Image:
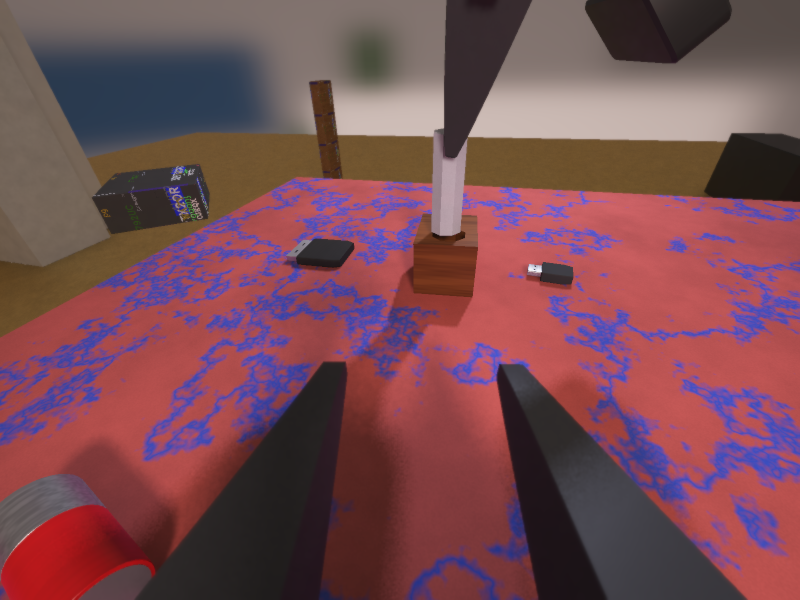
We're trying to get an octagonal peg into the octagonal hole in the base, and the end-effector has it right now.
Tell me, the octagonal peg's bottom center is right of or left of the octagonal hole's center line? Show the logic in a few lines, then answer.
Bottom at (445, 230), octagonal hole at (448, 234)
Gap along the axis ≈ 2.8 mm
Pushed straight in, it lands at (445, 234)
Its miss has a component of 3.3 px left
Scale that way ≈ 1.47 px/mm
Offset = 3.3 / 1.47 = 2.2 mm
Answer: left
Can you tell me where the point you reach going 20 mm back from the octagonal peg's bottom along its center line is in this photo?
(447, 201)
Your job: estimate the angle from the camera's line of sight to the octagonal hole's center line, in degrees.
66
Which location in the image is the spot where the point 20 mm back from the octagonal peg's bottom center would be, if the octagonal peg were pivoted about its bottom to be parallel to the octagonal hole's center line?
(447, 201)
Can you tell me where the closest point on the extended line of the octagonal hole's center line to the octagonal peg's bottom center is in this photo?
(448, 230)
